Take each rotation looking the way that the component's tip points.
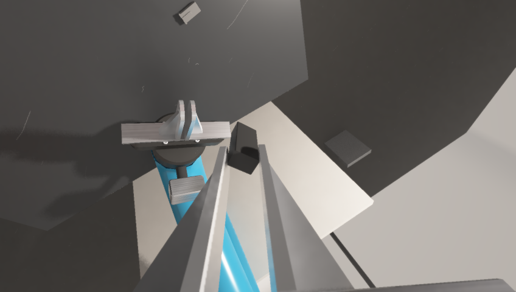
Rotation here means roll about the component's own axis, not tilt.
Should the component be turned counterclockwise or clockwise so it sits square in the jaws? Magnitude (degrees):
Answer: Counterclockwise, 31°
